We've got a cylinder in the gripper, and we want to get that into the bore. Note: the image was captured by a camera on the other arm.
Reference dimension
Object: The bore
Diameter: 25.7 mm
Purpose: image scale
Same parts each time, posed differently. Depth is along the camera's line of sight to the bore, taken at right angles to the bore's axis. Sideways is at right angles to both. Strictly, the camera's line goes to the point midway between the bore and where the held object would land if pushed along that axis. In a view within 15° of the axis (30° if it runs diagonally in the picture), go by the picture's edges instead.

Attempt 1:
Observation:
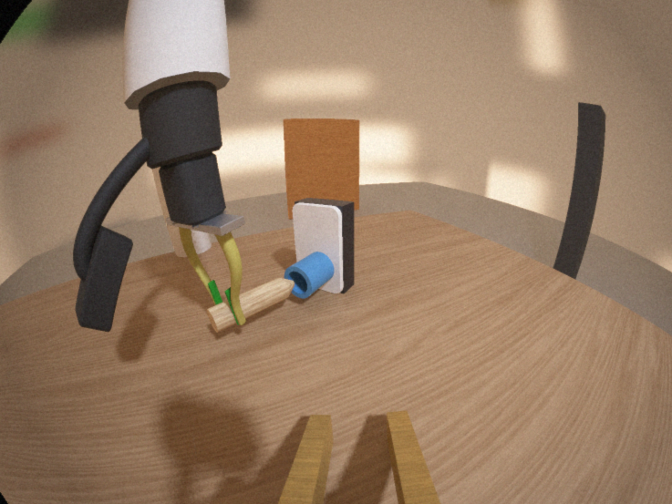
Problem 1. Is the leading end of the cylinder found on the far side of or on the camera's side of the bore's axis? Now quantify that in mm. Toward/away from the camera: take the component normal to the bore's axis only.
Far side, 5.7 mm
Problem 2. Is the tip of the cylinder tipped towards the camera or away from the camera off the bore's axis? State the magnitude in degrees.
Towards, 8.9°
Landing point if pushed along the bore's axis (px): (293, 282)
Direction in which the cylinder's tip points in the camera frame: [0.65, -0.32, 0.69]

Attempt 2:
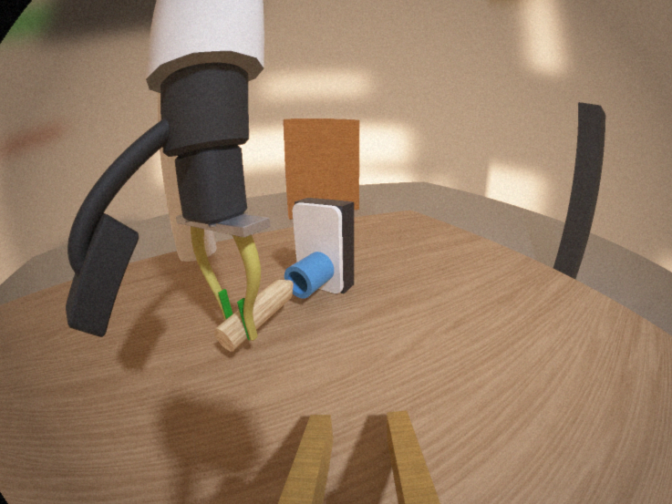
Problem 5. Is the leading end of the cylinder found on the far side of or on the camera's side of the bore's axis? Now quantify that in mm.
Camera's side, 2.3 mm
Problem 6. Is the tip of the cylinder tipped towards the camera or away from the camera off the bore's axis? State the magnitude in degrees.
Away, 2.1°
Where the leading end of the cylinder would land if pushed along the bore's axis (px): (296, 279)
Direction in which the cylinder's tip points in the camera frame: [0.40, -0.44, 0.80]

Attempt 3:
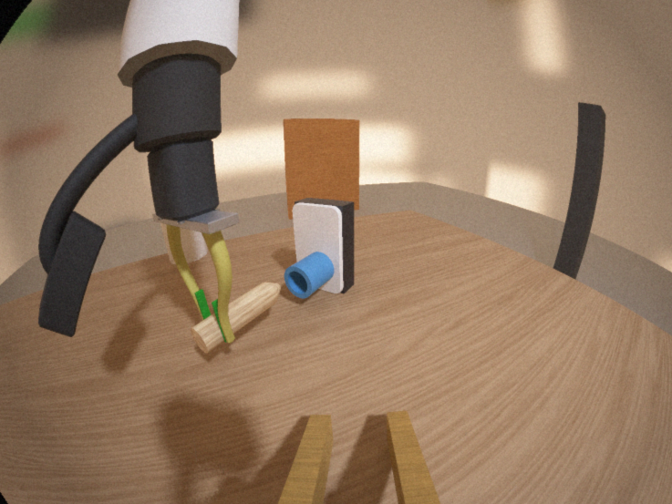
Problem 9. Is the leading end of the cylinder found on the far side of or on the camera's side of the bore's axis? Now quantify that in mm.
Camera's side, 4.2 mm
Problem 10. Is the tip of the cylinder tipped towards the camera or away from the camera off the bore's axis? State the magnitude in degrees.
0.0°
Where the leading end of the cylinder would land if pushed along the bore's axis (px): (295, 275)
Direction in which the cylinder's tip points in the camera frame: [0.47, -0.39, 0.79]

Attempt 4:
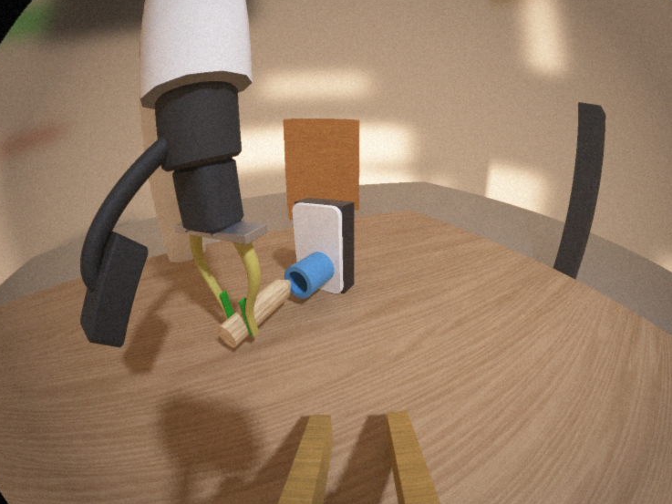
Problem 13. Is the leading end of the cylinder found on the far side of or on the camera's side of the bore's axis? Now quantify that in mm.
Far side, 10.7 mm
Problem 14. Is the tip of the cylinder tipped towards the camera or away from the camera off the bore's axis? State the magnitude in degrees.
Away, 1.8°
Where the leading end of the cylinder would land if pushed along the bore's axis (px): (289, 282)
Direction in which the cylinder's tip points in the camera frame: [0.40, -0.45, 0.80]

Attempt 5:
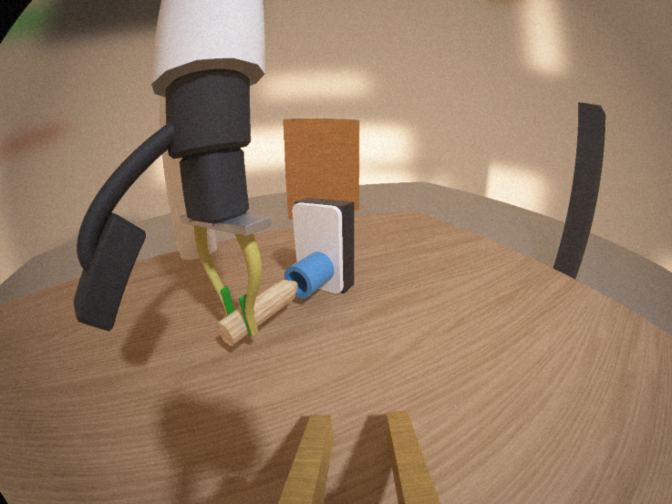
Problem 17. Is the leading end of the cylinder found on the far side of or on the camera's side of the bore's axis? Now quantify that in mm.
0.0 mm
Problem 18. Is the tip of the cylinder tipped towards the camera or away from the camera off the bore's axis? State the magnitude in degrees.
0.0°
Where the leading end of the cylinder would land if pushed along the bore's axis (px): (297, 282)
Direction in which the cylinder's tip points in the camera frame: [0.47, -0.39, 0.79]

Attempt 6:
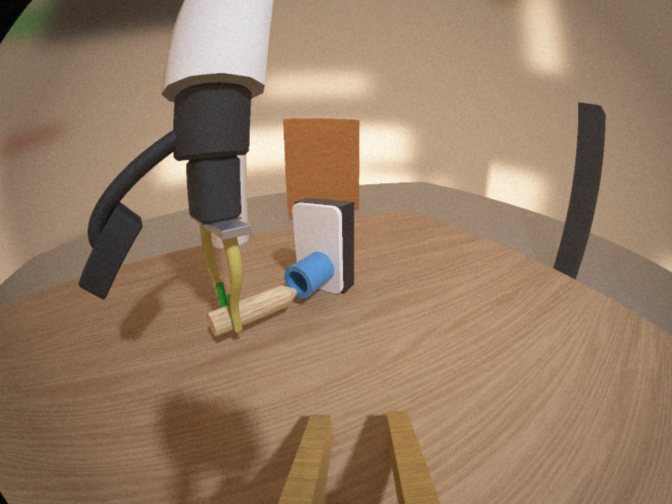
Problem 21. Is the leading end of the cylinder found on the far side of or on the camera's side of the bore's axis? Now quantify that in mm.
Far side, 5.7 mm
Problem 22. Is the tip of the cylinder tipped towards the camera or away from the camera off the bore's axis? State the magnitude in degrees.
Towards, 8.6°
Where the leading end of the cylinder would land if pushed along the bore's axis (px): (297, 289)
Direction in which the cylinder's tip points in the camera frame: [0.67, -0.27, 0.69]

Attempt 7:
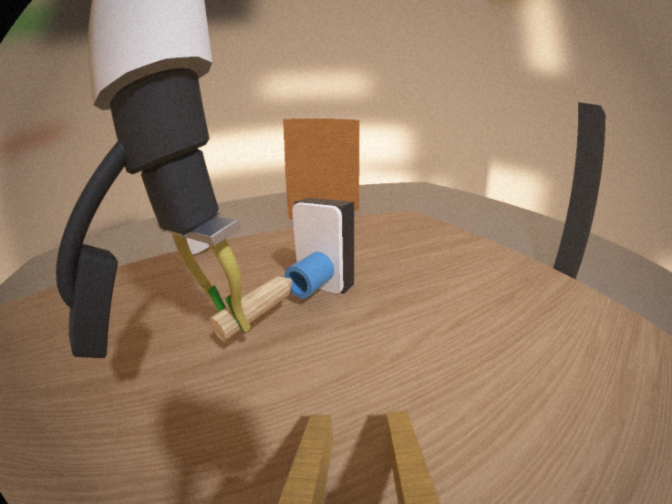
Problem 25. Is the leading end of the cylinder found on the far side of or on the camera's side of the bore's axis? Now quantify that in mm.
Far side, 2.0 mm
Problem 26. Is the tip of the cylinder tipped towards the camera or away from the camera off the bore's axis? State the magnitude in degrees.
Towards, 0.6°
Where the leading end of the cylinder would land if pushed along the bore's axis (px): (293, 278)
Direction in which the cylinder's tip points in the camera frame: [0.48, -0.39, 0.78]

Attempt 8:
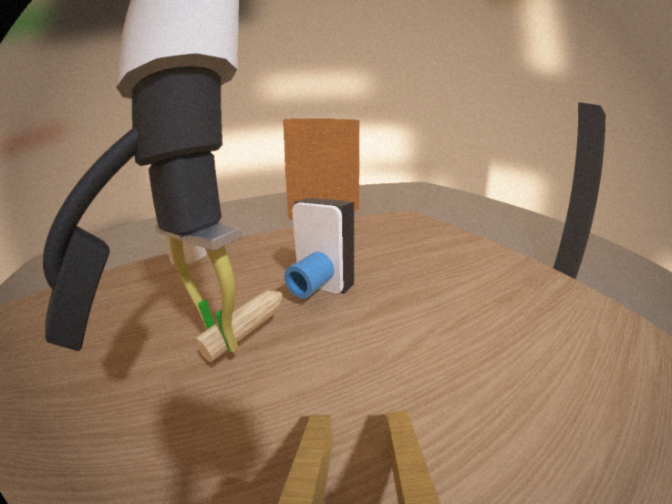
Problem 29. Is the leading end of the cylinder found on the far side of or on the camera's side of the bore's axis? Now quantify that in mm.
0.0 mm
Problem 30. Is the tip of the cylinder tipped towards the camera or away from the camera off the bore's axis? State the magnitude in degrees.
Towards, 0.1°
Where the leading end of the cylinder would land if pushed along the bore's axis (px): (297, 282)
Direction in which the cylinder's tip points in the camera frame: [0.47, -0.39, 0.79]
